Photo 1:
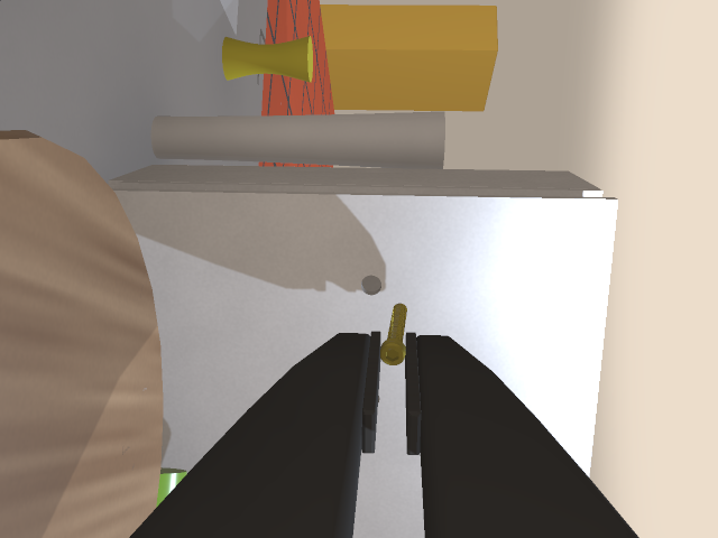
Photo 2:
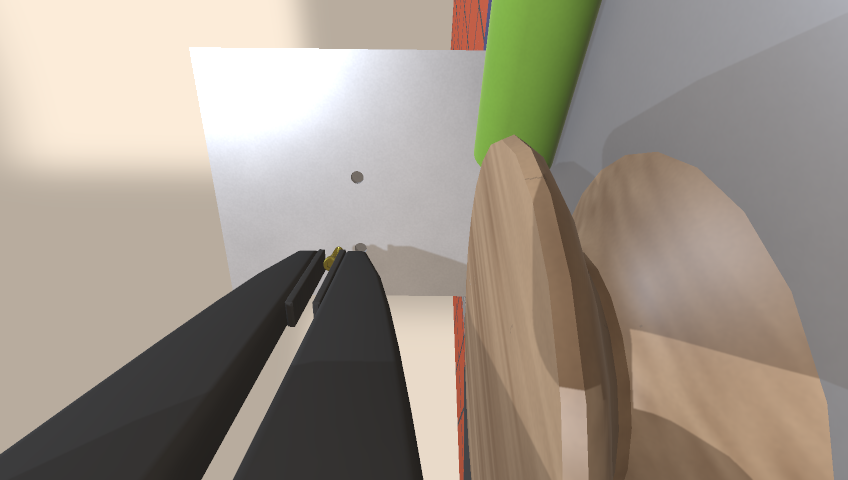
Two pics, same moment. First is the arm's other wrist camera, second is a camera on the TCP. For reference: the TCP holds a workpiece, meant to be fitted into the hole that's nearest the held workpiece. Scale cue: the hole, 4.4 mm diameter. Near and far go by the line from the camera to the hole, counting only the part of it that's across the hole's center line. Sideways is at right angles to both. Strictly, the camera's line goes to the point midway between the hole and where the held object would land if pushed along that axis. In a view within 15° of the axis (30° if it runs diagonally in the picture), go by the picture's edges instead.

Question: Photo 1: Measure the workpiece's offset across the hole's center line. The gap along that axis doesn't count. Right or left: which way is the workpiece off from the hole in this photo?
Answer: It's off to the right.
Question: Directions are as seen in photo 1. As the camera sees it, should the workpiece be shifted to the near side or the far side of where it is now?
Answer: the near side
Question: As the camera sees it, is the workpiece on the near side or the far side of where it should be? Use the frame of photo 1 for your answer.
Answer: the far side
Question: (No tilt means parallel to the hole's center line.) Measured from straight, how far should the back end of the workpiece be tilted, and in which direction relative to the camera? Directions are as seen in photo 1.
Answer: 9°, toward the camera
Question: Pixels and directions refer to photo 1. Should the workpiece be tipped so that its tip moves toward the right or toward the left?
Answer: Its tip should move toward the left.
